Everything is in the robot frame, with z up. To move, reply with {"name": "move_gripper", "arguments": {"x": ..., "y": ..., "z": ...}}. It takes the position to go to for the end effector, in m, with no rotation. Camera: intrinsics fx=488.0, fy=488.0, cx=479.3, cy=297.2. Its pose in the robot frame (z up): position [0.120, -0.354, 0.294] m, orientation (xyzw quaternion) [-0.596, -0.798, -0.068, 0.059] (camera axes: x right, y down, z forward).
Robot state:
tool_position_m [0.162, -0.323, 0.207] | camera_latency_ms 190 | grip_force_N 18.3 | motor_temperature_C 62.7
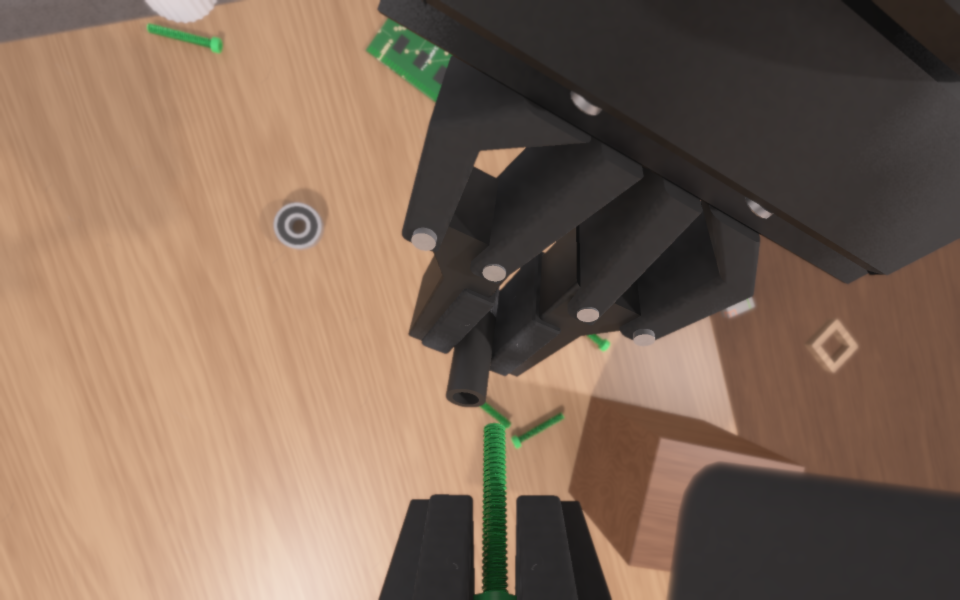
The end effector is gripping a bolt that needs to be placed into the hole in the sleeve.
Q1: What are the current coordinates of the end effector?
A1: [0.162, -0.323, 0.207]
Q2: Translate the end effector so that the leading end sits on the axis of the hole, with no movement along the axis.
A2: {"name": "move_gripper", "arguments": {"x": 0.166, "y": -0.329, "z": 0.202}}
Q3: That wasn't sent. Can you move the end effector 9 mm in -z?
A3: {"name": "move_gripper", "arguments": {"x": 0.162, "y": -0.323, "z": 0.198}}
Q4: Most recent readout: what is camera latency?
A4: 190 ms
